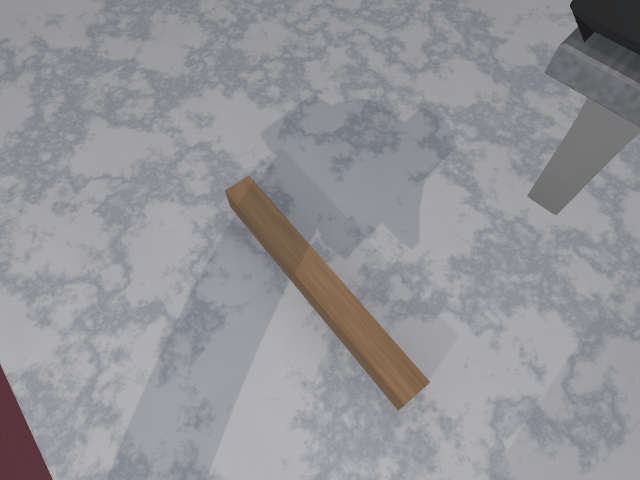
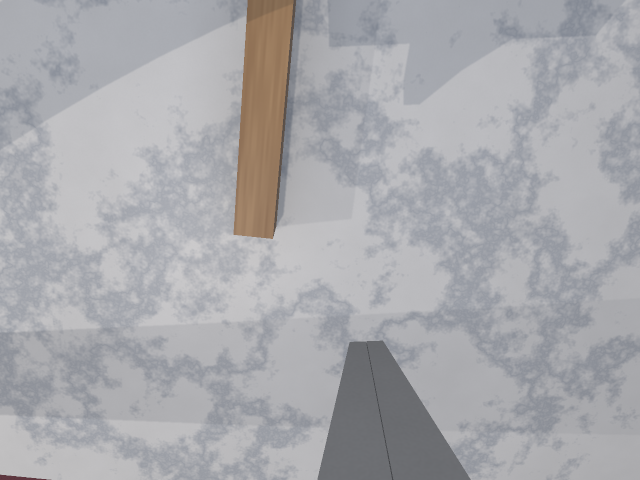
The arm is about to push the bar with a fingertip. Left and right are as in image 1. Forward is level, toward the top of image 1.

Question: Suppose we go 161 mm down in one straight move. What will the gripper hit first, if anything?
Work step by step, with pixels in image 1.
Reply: Path of the gripper's tip: [545, 200] to [446, 323]
Height above the table: 184 mm to 23 mm
Nothing is in the way.
Answer: Nothing
